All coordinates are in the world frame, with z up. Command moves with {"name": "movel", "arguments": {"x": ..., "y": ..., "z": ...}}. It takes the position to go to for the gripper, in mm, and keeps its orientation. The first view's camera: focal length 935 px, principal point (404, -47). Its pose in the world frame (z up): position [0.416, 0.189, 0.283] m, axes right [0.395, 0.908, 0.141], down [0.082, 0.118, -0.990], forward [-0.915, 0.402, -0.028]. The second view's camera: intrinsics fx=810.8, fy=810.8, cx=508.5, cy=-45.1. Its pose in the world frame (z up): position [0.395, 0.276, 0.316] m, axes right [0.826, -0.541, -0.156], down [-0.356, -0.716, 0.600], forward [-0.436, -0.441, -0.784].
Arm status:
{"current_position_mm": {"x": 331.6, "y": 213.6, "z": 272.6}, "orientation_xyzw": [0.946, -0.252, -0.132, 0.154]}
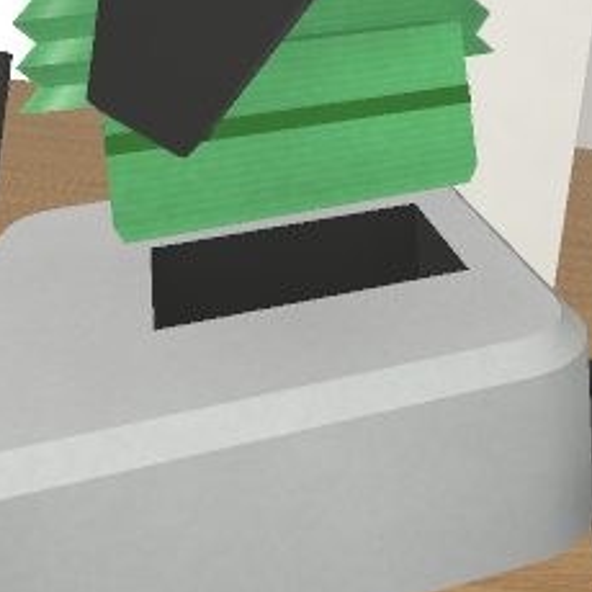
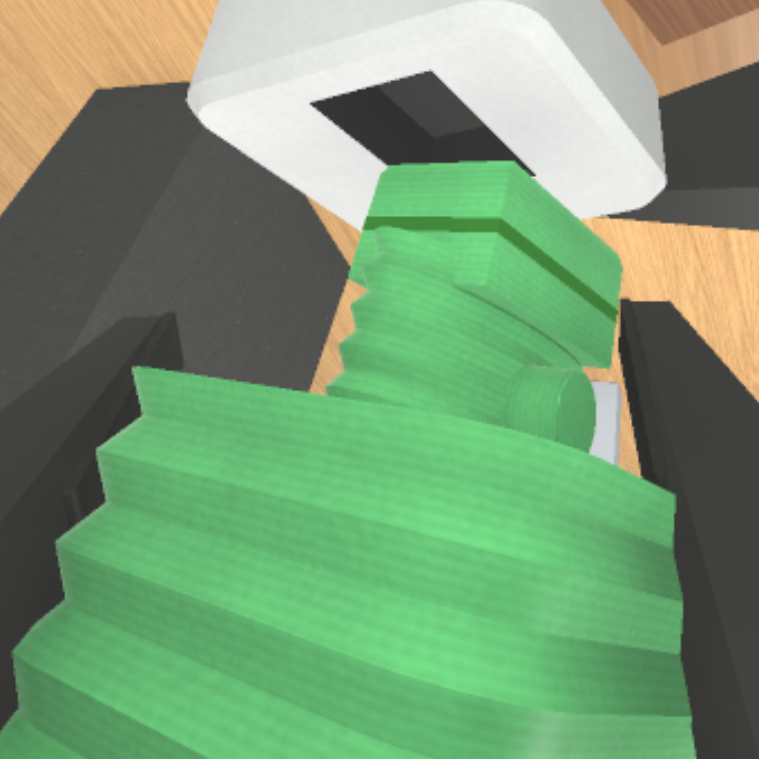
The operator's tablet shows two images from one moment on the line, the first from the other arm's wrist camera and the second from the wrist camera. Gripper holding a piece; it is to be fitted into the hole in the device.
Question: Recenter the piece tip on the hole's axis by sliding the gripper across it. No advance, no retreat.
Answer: {"name": "movel", "arguments": {"x": 321.3, "y": 217.1, "z": 273.4}}

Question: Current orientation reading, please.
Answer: [0.946, -0.252, -0.132, 0.154]

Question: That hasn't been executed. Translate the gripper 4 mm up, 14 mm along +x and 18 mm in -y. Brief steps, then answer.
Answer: Now at {"x": 331.6, "y": 213.6, "z": 272.6}
Move by {"x": 14.0, "y": -18.0, "z": 4.0}
x: 331.6 + 14.0 = 345.6
y: 213.6 - 18.0 = 195.6
z: 272.6 + 4.0 = 276.6
=> {"name": "movel", "arguments": {"x": 345.6, "y": 195.6, "z": 276.6}}
